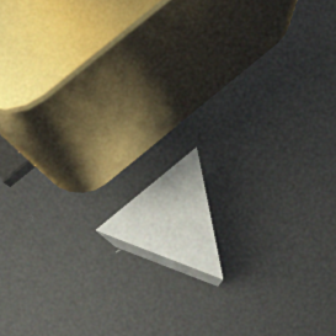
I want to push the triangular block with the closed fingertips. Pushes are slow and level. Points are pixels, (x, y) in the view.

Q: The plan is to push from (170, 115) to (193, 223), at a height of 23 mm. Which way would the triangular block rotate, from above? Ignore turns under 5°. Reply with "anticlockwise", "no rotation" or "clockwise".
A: clockwise
